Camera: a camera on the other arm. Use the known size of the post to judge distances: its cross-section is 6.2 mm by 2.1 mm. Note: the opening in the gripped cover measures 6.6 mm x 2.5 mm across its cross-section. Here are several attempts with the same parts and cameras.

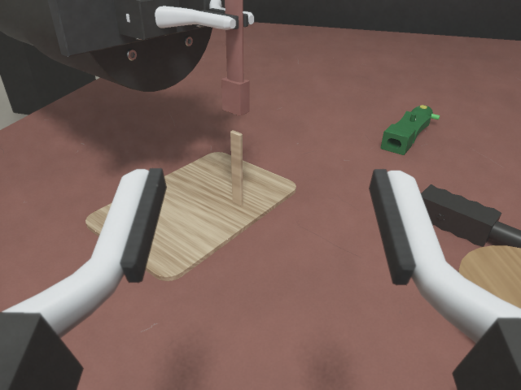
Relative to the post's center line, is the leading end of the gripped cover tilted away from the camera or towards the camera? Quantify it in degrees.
0 deg
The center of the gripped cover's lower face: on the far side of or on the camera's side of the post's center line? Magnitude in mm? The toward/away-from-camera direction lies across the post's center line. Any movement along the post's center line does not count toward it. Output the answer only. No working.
0.0 mm
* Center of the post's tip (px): (236, 132)

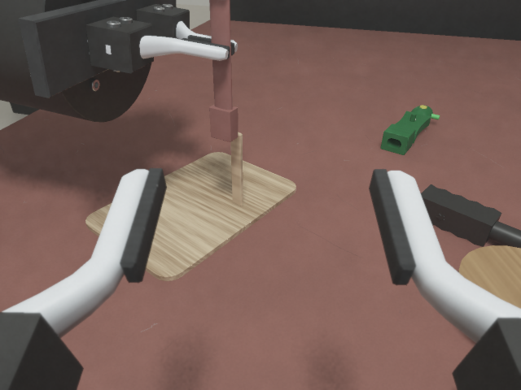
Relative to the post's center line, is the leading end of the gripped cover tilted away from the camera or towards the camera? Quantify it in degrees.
0 deg
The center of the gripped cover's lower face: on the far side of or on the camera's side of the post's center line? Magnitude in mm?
Camera's side, 5.3 mm
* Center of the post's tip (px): (236, 132)

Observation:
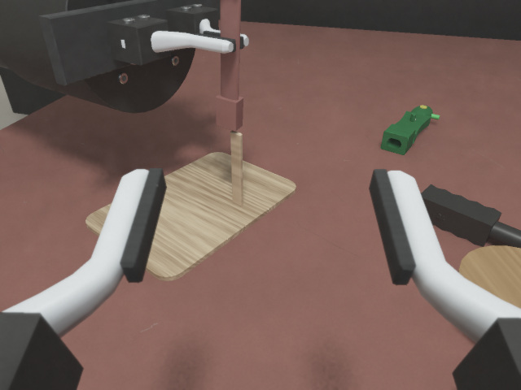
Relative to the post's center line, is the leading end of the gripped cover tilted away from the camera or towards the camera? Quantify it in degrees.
Away, 4 deg
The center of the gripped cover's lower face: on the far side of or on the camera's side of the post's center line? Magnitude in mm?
Far side, 2.0 mm
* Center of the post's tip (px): (236, 132)

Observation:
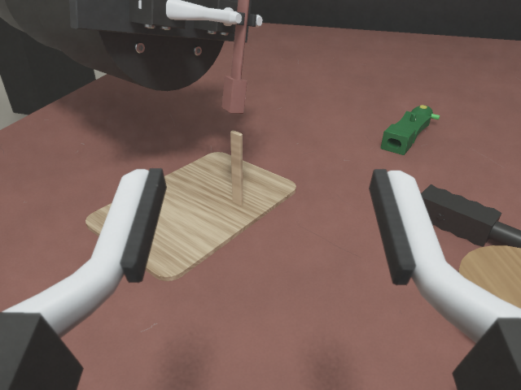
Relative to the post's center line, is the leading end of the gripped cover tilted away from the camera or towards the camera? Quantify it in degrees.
Towards, 10 deg
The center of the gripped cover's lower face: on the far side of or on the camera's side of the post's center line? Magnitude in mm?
Far side, 0.3 mm
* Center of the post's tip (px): (236, 132)

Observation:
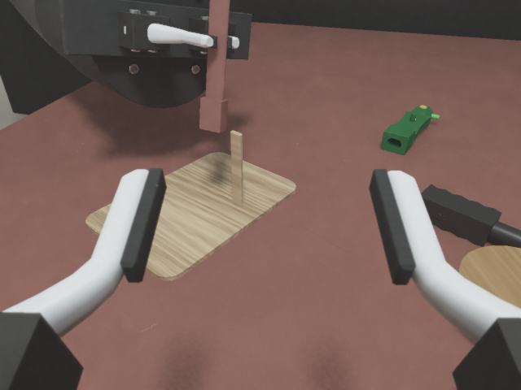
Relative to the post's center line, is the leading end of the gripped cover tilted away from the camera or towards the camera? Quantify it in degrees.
Towards, 9 deg
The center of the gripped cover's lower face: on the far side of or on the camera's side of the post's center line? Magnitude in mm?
Camera's side, 0.1 mm
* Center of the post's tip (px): (236, 132)

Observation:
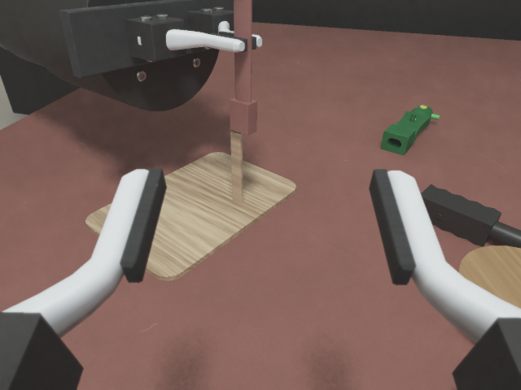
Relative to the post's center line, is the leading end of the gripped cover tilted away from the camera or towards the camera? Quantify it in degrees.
Towards, 2 deg
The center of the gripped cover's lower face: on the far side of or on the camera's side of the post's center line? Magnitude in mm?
Camera's side, 2.6 mm
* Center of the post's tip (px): (236, 132)

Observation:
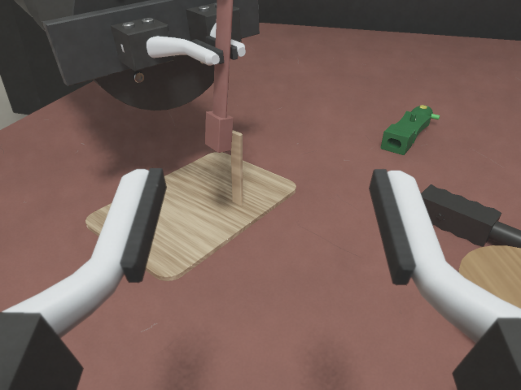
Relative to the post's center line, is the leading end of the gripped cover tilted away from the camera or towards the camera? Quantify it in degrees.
Towards, 5 deg
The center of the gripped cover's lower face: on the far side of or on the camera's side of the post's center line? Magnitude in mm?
Camera's side, 18.1 mm
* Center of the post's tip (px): (236, 132)

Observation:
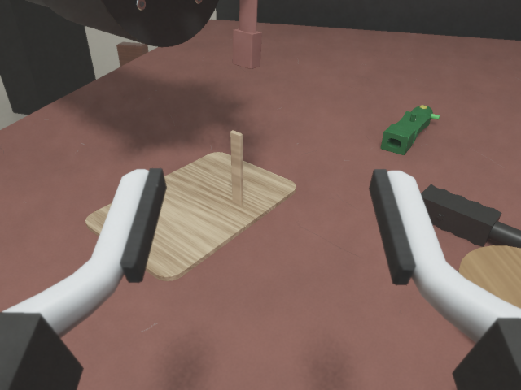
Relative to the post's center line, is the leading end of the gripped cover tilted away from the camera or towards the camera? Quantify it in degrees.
Towards, 1 deg
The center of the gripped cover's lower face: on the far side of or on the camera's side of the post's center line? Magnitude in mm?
Far side, 6.6 mm
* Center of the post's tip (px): (236, 132)
